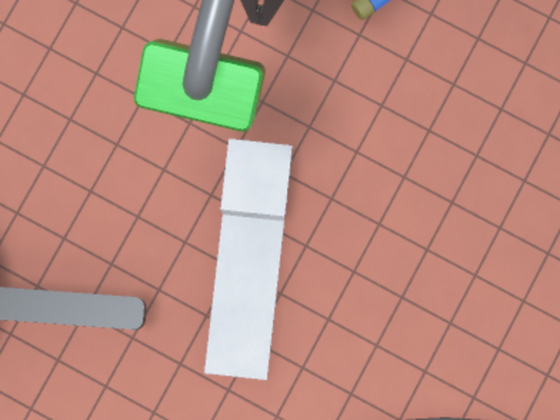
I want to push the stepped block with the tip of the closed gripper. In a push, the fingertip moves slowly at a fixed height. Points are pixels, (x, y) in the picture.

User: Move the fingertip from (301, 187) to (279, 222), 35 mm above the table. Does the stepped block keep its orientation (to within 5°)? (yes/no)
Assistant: yes
